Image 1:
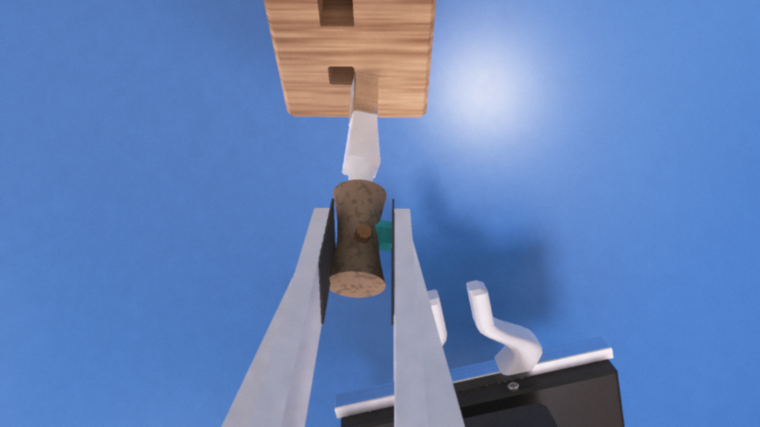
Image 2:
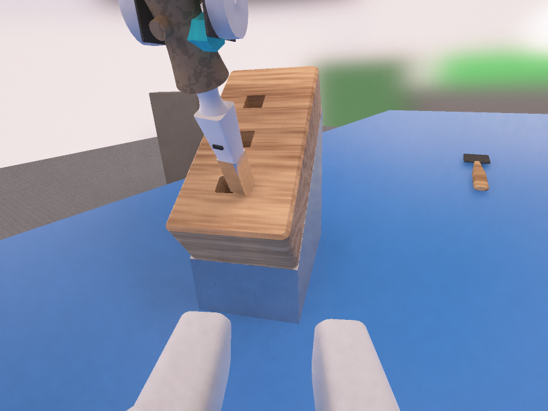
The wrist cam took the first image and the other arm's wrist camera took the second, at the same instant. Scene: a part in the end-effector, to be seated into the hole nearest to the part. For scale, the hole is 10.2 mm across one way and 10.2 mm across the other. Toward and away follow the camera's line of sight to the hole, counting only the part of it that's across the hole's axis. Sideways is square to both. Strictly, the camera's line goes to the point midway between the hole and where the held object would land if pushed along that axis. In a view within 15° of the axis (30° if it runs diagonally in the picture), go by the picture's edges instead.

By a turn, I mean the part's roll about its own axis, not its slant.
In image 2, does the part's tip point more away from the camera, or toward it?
Away
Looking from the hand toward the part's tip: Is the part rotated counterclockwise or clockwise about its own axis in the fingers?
Clockwise
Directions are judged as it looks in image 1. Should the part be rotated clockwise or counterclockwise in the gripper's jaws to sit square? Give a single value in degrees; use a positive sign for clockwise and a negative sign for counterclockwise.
-14
